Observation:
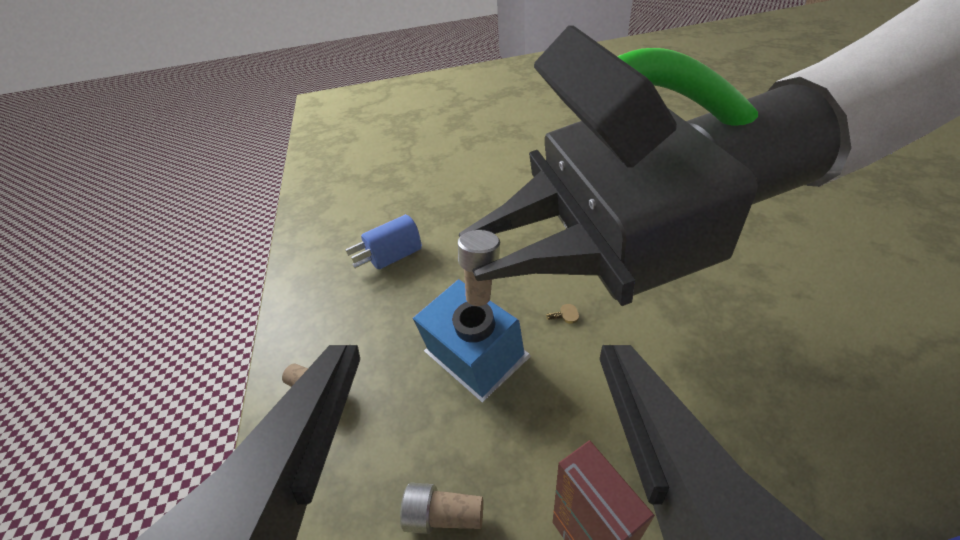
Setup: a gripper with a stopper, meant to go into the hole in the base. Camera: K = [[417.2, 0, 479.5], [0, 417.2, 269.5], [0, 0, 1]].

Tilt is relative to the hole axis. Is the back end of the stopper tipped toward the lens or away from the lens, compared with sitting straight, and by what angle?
Away from the lens, 10°
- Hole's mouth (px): [472, 316]
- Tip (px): [478, 298]
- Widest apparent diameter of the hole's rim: 27 px
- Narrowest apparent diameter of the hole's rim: 21 px
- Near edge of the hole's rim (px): [475, 327]
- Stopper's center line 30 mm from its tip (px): [478, 254]
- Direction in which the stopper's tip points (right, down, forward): [-0.02, 0.81, 0.58]
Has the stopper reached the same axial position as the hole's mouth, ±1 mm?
No
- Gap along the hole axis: 15.1 mm
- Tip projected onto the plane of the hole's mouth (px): [482, 313]
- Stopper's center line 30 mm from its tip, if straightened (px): [468, 262]
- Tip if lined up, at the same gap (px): [467, 301]
